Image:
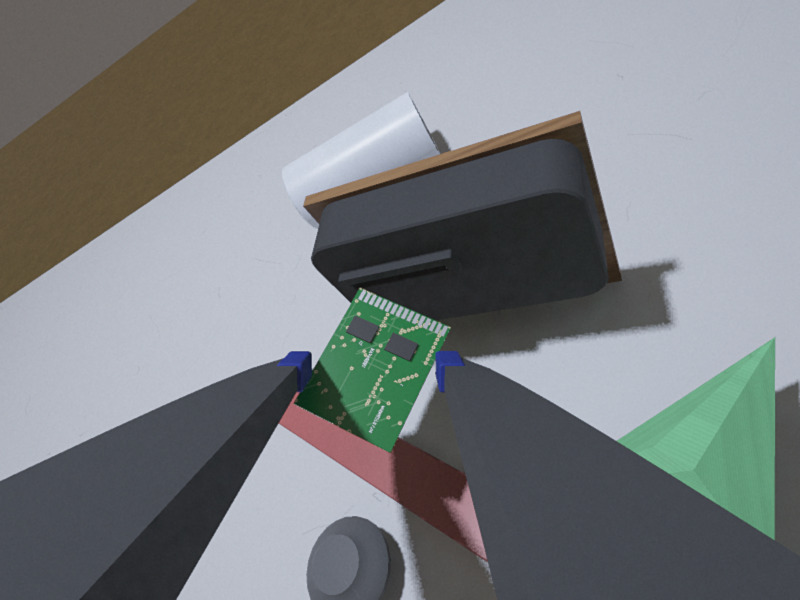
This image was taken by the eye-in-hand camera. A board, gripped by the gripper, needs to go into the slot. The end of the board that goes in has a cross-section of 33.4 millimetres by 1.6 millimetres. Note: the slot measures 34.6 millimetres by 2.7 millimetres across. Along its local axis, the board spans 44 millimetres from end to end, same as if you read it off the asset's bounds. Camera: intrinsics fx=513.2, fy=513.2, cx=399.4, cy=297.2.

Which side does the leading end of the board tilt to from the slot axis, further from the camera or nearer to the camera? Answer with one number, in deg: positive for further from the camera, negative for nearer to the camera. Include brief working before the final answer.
If it were straight, the board would be seen about 58° from end-on
It's seen about 69° from end-on
Its rear end leans 69 - 58 = 11° further from the camera, so its leading end points nearer to the camera
Answer: -11
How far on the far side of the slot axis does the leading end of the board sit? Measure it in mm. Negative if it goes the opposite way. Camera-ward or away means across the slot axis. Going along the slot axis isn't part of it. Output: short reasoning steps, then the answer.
Leading end at [404, 307], slot at [397, 278]
Gap along the axis ≈ 6.8 mm
Pushed straight in, it lands at [406, 290]
Its miss has a component of 11.2 px further from the camera
Scale that way ≈ 1.68 px/mm
Offset = 11.2 / 1.68 = 6.7 mm
Answer: 6.7
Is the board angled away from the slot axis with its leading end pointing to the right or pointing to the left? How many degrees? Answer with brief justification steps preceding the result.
Leading end at [404, 307]
30 mm back along its center line: [362, 387]
If it were straight, that would be at [394, 392]
The difference has a component of 32.7 px to the left
At about 3.27 px/mm, that's 32.7 / 3.27 = 10.0 mm
Its rear end leans asin(10.0 / 30) = 19° that way, so its leading end points to the right
Answer: right, 19 degrees
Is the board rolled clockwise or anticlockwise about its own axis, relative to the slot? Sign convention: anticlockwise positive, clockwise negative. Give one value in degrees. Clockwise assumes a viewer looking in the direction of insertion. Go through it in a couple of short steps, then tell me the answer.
Across its leading end, its midline runs from [360, 288] to [450, 327]
Matched to the slot, that would run from [367, 300] to [446, 316]
So it's rolled about 27° clockwise
Answer: -27
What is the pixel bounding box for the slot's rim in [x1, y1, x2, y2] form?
[351, 265, 447, 289]
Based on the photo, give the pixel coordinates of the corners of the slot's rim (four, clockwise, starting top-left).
[351, 285], [444, 265], [447, 270], [355, 289]
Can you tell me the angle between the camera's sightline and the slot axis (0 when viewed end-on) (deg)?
55 degrees
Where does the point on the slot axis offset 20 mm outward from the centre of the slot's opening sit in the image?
[390, 331]
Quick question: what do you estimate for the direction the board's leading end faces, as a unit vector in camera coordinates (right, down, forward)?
[0.44, -0.82, 0.36]
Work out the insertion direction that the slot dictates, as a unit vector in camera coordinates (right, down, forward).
[0.11, -0.84, 0.54]
